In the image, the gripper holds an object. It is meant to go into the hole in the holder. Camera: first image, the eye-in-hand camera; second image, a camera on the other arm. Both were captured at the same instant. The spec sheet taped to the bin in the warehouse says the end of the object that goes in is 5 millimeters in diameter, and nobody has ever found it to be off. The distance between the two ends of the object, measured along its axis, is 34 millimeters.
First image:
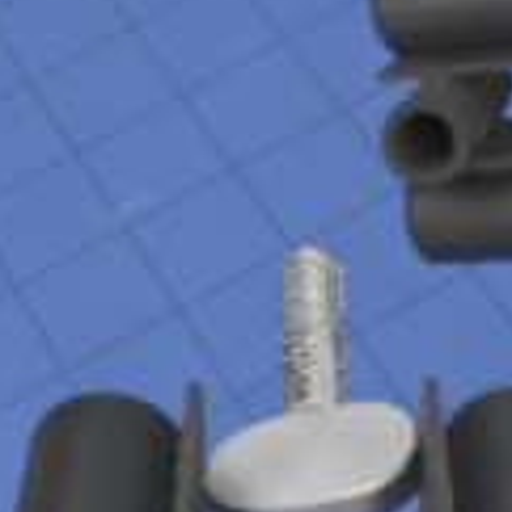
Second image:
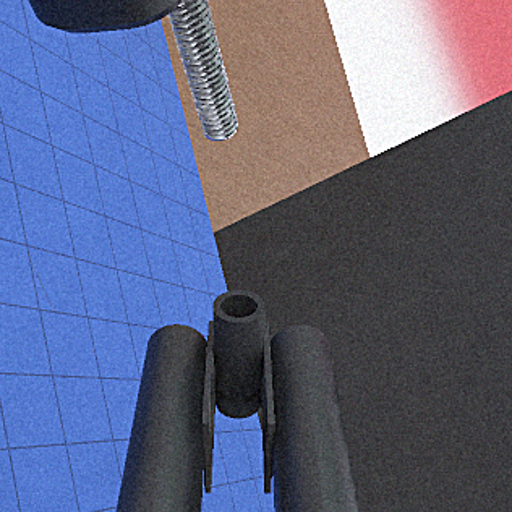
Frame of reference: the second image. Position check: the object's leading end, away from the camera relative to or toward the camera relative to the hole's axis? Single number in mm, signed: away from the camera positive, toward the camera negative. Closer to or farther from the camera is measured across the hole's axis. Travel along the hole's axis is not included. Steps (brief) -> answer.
The second image: tip at (221, 129), hole at (239, 305)
The first image: tip at (311, 270), hole at (424, 141)
Let g be the gap along the axis, d the offset away from the second image's camera, and s the offset to the right in the second image
s ≈ -2.6 mm
In the second image it looks 23.9 mm out along the axis: 0.79 g + 0.61 d + 0.01 s = 23.9
In the first image it looks -0.1 mm across the axis (right is positive): -0.65 d - 0.76 s = -0.1
Solving: g = 27.8 mm, d = 3.2 mm
=> 3.2

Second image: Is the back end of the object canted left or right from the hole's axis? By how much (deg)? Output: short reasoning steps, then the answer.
Tip at (221, 129)
10 mm back along its center line: (203, 63)
If it were straight, that would be at (220, 51)
The difference has a component of 16.9 px left
At about 7.99 px/mm, that's 16.9 / 7.99 = 2.1 mm
Its back end leans asin(2.1 / 10) = 12° that way, so its tip points right
=> left, 12°

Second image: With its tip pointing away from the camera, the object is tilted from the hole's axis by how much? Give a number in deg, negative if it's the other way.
16
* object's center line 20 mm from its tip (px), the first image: (313, 404)
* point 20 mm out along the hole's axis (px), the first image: (367, 207)
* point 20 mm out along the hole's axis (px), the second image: (240, 193)
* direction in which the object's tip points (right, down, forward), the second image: [0.20, 0.48, 0.85]
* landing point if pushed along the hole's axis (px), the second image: (223, 294)
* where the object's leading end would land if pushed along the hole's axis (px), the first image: (397, 171)

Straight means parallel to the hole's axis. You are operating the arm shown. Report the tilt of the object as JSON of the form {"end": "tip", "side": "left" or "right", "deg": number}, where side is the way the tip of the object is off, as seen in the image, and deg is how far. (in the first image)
{"end": "tip", "side": "left", "deg": 18}

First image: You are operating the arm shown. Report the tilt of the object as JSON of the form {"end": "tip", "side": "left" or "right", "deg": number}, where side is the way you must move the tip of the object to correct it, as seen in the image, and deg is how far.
{"end": "tip", "side": "right", "deg": 18}
